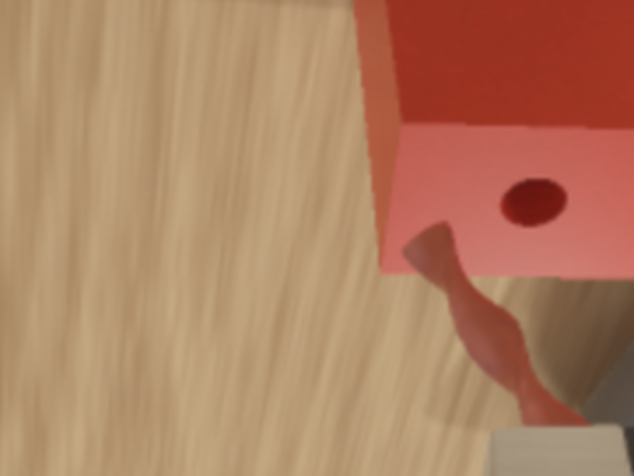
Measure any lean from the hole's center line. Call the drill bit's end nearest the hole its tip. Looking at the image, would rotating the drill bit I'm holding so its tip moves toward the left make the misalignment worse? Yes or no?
Yes
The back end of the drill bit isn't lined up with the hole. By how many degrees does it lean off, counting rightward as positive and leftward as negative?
+21°
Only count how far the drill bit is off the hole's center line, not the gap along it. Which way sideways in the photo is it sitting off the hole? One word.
left
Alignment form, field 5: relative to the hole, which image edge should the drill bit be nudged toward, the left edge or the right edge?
Right edge
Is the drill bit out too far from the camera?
No
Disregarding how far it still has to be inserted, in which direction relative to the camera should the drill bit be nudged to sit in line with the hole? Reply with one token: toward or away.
away
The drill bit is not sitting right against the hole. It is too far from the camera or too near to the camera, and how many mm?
Too near to the camera, by 8.1 mm.
